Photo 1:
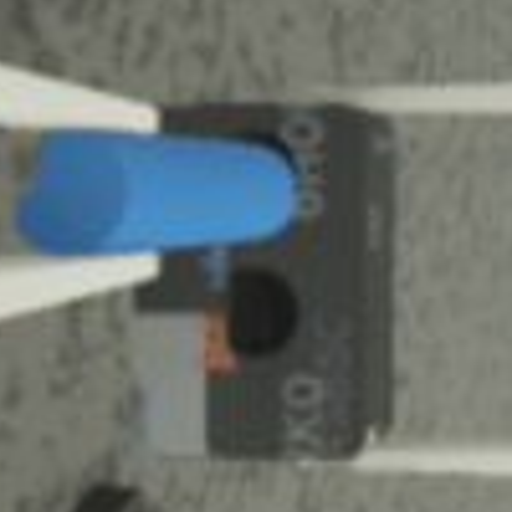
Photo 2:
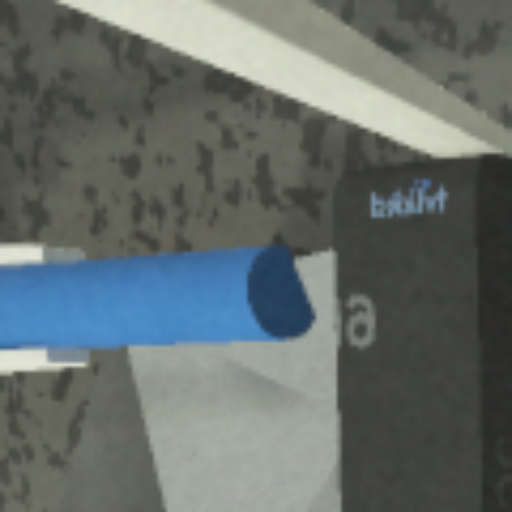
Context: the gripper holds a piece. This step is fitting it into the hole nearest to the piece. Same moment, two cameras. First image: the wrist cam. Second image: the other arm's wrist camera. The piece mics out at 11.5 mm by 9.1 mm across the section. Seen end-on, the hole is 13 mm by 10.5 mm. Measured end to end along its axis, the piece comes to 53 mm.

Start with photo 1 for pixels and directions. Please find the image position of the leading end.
(251, 192)
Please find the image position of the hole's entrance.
(253, 176)
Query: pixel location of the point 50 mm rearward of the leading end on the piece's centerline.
(79, 191)
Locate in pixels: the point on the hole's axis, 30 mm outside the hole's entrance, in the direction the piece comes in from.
(175, 173)
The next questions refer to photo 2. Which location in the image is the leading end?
(284, 292)
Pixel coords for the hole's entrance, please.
(429, 271)
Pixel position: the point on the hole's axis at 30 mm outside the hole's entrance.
(242, 283)
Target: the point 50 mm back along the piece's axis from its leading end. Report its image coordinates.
(8, 309)
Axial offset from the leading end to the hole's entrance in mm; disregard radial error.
17.6 mm
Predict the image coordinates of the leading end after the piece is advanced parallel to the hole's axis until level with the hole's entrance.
(400, 286)
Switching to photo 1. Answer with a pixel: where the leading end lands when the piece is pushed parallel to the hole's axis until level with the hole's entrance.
(290, 192)
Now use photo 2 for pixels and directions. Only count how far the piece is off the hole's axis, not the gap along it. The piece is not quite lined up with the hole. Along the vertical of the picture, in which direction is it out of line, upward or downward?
Downward
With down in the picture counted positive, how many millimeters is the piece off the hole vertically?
1.5 mm
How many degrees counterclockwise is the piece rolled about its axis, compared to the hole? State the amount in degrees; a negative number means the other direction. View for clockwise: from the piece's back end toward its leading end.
-27.4
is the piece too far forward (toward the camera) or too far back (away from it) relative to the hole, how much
too far forward, 5.5 mm
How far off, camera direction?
5.5 mm too close to the camera.
